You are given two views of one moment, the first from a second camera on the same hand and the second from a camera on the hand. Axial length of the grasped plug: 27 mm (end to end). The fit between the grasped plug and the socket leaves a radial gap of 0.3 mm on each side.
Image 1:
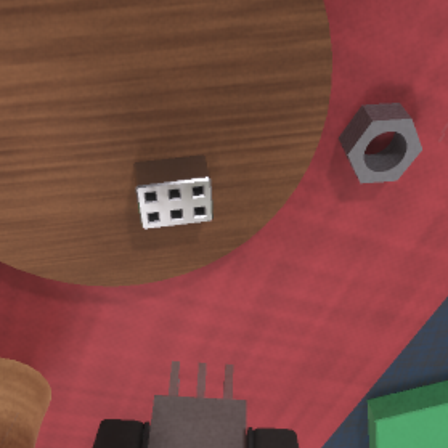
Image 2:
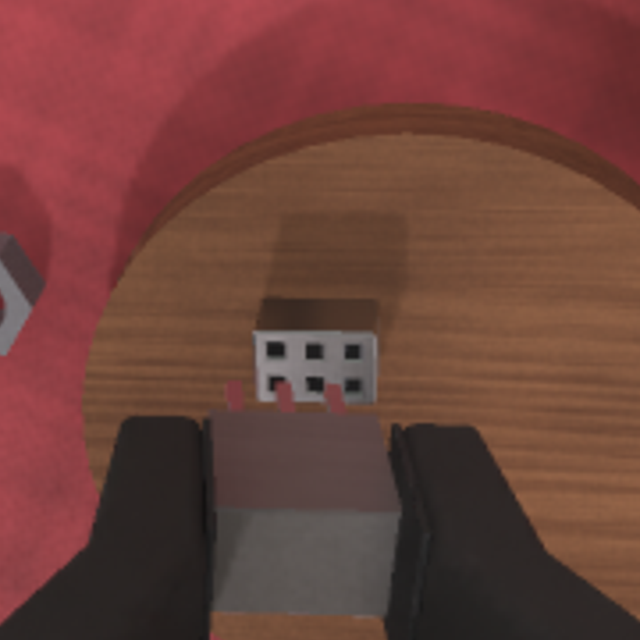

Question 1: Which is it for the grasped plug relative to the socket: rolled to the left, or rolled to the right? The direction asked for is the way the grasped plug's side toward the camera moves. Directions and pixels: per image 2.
right
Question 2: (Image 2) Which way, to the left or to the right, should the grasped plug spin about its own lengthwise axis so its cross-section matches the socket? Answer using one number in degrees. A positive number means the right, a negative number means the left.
-6
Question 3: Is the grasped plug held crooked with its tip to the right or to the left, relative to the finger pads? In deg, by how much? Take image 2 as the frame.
0°
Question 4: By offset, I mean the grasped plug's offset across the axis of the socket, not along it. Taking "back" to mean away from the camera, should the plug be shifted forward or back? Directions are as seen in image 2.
back
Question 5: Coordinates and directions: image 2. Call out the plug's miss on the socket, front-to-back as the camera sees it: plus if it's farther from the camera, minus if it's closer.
-15 mm
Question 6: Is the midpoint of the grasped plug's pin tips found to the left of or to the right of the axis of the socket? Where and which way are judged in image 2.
left
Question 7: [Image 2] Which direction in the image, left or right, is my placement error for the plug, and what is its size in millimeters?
Left, 3 mm
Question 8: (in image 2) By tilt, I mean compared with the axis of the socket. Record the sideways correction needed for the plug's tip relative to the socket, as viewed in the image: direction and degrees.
Right, 10°
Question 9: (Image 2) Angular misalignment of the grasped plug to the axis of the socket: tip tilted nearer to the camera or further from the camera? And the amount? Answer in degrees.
3° further
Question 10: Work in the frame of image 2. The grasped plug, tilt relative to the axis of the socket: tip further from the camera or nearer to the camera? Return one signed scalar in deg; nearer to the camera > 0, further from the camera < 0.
-3
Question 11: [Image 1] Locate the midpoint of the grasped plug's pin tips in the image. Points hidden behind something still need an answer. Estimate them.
(201, 373)
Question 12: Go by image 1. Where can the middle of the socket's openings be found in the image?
(175, 205)
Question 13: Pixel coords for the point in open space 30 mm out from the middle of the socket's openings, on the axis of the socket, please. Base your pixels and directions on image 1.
(191, 296)
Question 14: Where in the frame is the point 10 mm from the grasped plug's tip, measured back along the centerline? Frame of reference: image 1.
(199, 415)
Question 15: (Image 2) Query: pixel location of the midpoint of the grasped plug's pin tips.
(281, 409)
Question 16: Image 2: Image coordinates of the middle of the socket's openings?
(314, 369)
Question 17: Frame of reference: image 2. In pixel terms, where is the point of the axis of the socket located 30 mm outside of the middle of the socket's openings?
(292, 498)
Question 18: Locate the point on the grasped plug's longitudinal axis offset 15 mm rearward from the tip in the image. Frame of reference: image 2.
(292, 488)
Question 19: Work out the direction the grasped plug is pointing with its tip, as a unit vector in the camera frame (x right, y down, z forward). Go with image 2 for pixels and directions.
[0.00, -0.46, 0.89]
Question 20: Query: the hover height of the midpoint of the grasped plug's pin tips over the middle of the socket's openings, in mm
36
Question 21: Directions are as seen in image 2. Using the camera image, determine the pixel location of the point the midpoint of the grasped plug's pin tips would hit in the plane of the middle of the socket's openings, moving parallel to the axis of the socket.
(310, 265)
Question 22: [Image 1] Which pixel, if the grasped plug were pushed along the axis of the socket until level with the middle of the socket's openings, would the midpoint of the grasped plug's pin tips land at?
(182, 260)
